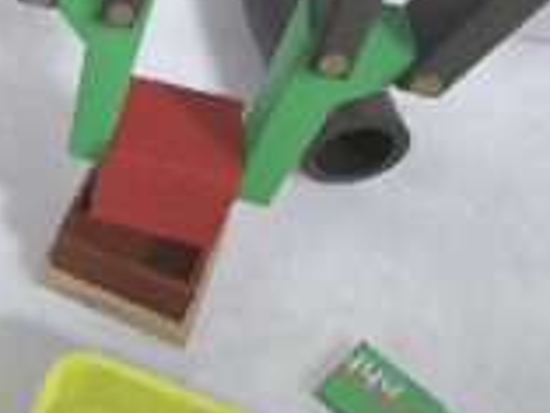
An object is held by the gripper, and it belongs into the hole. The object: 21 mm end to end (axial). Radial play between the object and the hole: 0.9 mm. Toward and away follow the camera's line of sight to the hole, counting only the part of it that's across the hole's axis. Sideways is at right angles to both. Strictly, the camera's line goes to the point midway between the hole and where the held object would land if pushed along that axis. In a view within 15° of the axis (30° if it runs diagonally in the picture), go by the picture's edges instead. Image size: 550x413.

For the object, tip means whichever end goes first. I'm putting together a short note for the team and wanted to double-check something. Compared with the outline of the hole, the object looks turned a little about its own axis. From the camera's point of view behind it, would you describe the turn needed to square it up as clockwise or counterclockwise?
Clockwise
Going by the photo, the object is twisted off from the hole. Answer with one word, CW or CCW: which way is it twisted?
CCW
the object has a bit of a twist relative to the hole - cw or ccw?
ccw
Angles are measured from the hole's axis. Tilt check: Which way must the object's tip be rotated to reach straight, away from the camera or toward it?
The tip must be rotated 6° away from the camera.
